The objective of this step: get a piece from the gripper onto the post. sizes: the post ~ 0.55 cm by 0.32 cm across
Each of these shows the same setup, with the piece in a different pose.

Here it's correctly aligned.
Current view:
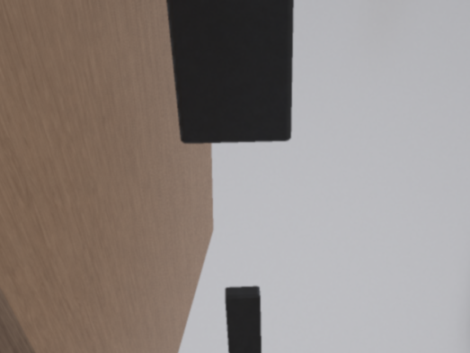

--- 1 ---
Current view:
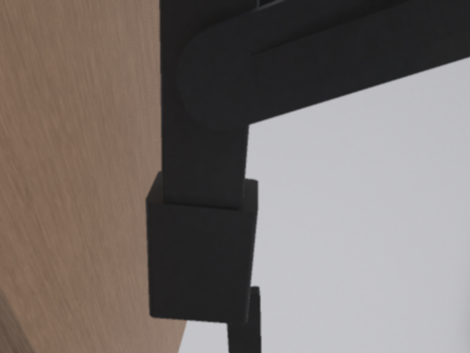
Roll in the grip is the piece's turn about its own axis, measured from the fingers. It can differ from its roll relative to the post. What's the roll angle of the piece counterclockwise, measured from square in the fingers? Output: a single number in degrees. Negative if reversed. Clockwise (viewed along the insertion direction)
-3
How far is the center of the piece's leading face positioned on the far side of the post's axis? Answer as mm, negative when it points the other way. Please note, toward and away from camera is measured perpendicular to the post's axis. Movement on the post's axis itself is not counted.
-5
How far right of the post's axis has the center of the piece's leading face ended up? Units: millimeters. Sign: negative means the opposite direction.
-6
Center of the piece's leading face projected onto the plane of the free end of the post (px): (202, 311)

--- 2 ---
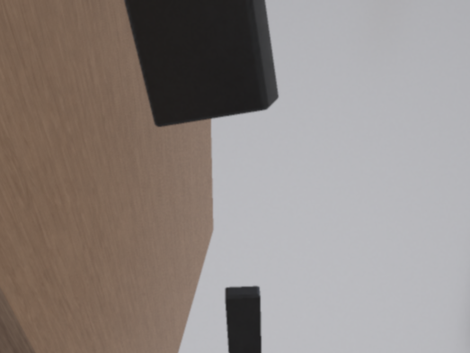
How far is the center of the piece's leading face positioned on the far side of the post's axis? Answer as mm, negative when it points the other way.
-3
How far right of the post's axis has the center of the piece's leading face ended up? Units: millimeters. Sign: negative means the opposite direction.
-2
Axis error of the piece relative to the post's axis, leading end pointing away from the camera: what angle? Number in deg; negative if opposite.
-9
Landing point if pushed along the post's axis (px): (231, 301)

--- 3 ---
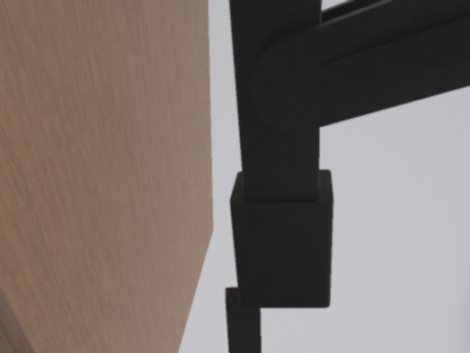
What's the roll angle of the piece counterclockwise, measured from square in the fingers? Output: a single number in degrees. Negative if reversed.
0
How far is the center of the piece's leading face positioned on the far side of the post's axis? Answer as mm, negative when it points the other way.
0
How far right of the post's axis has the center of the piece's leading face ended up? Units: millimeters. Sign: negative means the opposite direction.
7
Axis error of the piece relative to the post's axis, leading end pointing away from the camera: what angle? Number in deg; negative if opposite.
1
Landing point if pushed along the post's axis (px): (285, 291)

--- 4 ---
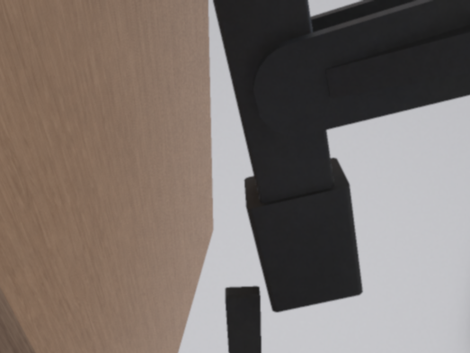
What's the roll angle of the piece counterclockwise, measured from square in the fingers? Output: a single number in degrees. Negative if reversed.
0
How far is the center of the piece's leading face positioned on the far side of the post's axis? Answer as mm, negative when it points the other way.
-1
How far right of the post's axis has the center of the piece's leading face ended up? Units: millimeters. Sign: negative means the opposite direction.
11
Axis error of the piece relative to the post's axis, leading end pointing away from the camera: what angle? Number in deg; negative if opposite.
1
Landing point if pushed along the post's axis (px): (312, 292)

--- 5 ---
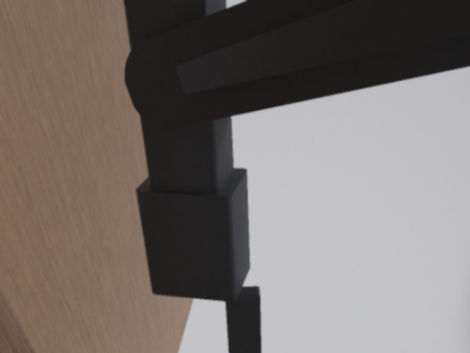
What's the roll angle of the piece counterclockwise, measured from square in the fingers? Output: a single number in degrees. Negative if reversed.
14
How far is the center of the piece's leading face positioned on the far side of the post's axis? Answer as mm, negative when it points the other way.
3
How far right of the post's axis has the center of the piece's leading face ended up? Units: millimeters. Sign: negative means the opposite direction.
-6
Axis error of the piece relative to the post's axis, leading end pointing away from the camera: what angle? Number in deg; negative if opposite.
0
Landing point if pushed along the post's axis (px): (203, 281)

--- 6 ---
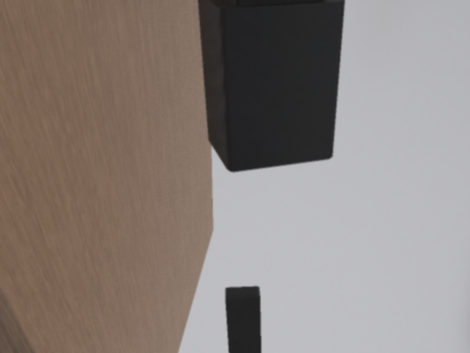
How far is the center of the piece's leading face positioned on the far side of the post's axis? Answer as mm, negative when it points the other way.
-3
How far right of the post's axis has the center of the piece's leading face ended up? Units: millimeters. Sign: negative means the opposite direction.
4
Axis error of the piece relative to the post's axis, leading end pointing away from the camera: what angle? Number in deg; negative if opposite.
4
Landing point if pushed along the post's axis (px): (269, 299)

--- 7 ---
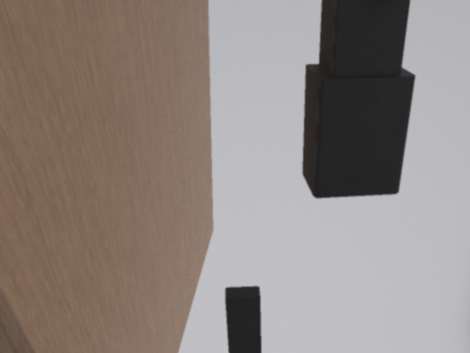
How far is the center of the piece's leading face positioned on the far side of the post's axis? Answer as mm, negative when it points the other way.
13
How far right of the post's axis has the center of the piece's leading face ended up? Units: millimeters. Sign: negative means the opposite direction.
16
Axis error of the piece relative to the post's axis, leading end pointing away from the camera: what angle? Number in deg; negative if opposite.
0
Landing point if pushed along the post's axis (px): (342, 253)
